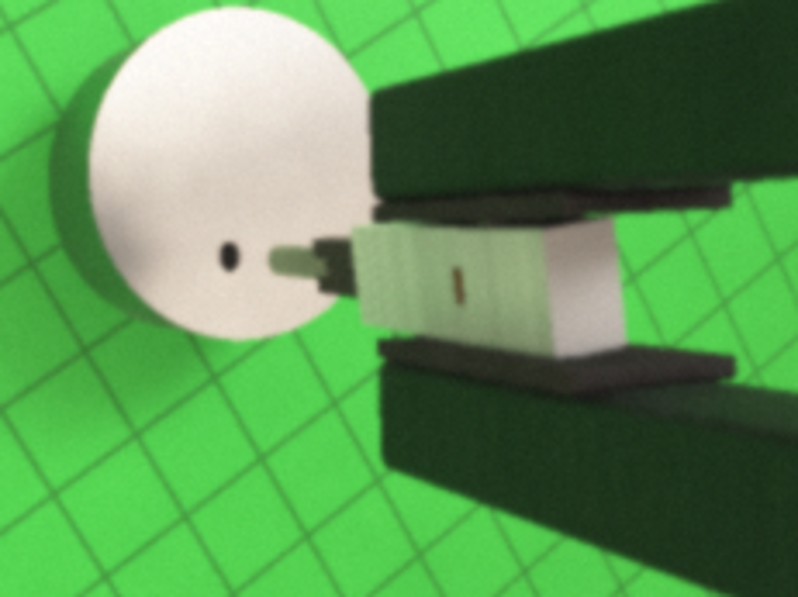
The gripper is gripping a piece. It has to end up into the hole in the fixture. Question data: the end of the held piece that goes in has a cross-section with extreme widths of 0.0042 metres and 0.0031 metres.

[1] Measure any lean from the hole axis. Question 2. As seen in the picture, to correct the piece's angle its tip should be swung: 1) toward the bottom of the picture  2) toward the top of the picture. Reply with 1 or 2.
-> 1

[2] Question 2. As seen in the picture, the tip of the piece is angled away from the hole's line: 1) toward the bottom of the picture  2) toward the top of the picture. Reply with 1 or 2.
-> 2

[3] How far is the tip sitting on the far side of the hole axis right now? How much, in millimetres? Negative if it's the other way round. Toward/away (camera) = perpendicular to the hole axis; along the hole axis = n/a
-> -3.3

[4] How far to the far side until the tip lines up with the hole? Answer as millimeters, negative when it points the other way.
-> 3.3

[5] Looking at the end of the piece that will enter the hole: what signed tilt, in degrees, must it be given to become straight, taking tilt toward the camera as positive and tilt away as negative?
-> 3.2°

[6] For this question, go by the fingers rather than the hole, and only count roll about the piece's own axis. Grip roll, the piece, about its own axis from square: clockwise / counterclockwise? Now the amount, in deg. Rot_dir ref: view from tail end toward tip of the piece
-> Unclear from this view: somewhere between 3.0 degrees clockwise and 30.0 degrees counterclockwise. I'd look again from closer, or from another side.

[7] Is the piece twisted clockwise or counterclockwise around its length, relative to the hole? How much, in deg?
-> Can't tell exactly from this view: probably between 22.0 degrees clockwise and 11.0 degrees counterclockwise. A closer look or another angle would help.

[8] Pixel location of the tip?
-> (274, 259)

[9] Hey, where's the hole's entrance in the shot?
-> (229, 256)

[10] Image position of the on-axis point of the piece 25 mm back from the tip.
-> (374, 269)

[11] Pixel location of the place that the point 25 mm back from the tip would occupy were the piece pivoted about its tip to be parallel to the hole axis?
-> (385, 262)

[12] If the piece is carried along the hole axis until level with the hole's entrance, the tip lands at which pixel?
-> (209, 258)
